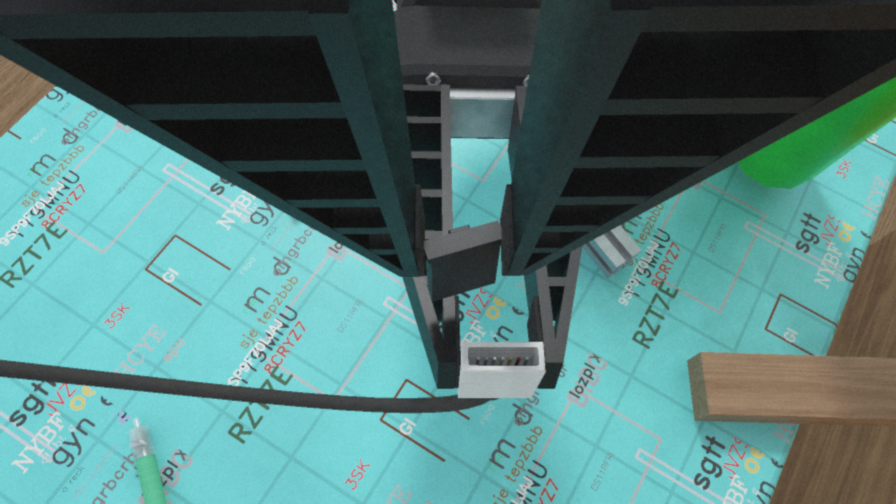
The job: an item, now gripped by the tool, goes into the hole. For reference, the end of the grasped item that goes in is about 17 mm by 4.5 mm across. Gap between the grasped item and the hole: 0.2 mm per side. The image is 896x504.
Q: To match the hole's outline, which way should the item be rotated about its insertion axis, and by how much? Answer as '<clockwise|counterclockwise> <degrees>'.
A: clockwise 18

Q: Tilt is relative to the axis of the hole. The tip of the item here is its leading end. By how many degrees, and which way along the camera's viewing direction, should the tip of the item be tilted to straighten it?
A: 3° away from the camera

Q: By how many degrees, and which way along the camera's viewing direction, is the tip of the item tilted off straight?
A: 3° toward the camera

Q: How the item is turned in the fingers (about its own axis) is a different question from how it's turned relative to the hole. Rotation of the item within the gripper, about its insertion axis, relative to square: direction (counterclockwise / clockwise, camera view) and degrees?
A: counterclockwise, 18°

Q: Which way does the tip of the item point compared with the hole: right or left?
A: Right

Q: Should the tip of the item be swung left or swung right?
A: It should be swung left.

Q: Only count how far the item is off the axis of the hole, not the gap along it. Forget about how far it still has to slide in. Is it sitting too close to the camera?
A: No

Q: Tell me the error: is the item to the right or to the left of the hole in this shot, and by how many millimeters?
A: To the left, 14.0 millimeters

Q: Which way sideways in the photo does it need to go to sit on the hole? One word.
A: right
